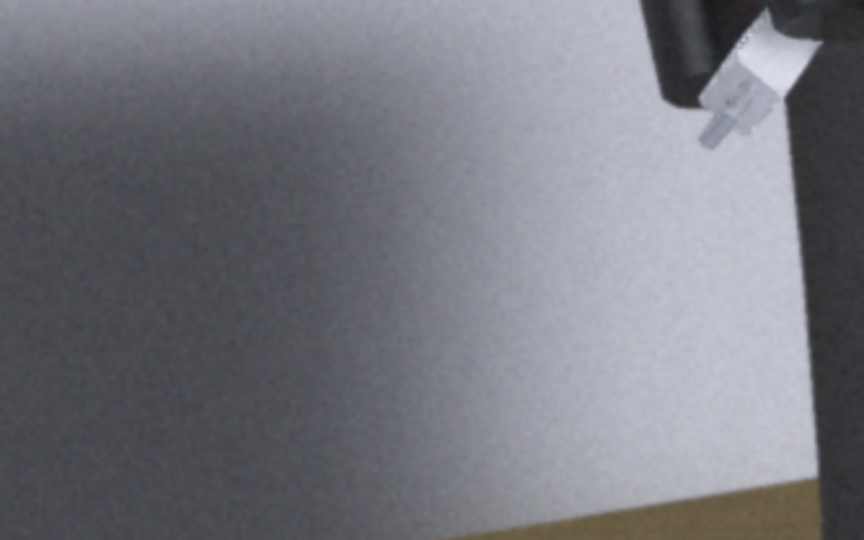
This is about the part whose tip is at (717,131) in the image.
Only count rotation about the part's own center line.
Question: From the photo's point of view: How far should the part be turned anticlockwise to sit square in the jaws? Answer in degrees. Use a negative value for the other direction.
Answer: -11

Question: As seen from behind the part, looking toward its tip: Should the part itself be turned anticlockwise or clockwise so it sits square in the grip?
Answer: Anticlockwise
